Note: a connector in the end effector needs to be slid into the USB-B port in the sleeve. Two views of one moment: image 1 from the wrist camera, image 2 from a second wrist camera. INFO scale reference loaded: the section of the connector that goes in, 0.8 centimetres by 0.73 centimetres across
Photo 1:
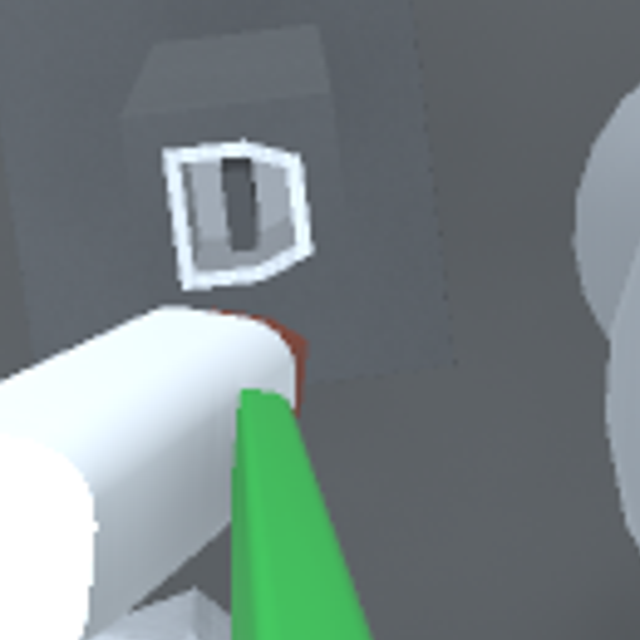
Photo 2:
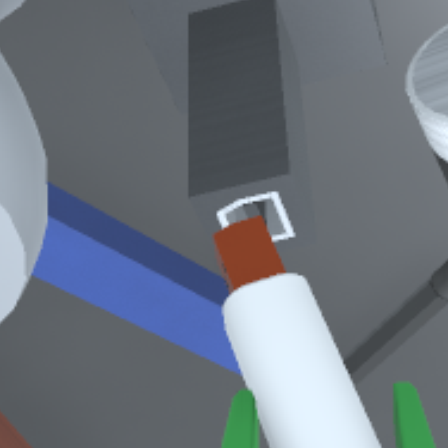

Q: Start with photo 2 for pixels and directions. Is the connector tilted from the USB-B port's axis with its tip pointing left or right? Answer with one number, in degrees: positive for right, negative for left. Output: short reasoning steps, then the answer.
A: Tip at (238, 238)
30 mm back along its center line: (310, 414)
If it were straight, that would be at (245, 419)
The difference has a component of 65.8 px right
At about 7.95 px/mm, that's 65.8 / 7.95 = 8.3 mm
Its rear end leans asin(8.3 / 30) = 16° that way, so its tip points left
Final answer: -16
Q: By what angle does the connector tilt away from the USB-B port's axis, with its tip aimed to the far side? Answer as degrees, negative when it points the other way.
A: -3
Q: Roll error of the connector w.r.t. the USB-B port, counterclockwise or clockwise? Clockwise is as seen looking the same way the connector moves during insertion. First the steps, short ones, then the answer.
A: Across its tip, its midline runs from (213, 245) to (262, 231)
Matched to the USB-B port, that would run from (214, 248) to (261, 227)
So it's rolled about 13° clockwise
Final answer: Clockwise
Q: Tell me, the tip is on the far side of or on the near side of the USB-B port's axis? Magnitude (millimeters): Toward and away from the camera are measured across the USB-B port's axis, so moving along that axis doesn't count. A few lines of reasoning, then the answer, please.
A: Tip at (238, 238), USB-B port at (254, 221)
Gap along the axis ≈ 11.3 mm
Pushed straight in, it lands at (235, 182)
Its miss has a component of 39.9 px to the near side
Scale that way ≈ 4.46 px/mm
Offset = 39.9 / 4.46 = 8.9 mm
Final answer: 8.9 mm to the near side
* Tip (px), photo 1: (256, 369)
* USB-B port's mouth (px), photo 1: (239, 212)
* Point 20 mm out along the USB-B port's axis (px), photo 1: (235, 273)
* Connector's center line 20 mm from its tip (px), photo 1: (169, 426)
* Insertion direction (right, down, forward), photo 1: [-0.02, -0.04, 1.00]
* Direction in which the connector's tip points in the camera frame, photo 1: [0.25, 0.06, 0.97]
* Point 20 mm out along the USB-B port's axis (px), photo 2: (260, 323)
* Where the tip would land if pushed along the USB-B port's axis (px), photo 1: (257, 328)
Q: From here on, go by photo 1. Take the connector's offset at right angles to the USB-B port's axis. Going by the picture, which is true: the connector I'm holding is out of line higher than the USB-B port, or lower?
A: lower
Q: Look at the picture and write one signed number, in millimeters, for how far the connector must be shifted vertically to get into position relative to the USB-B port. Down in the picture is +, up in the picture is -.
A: -9.2 mm
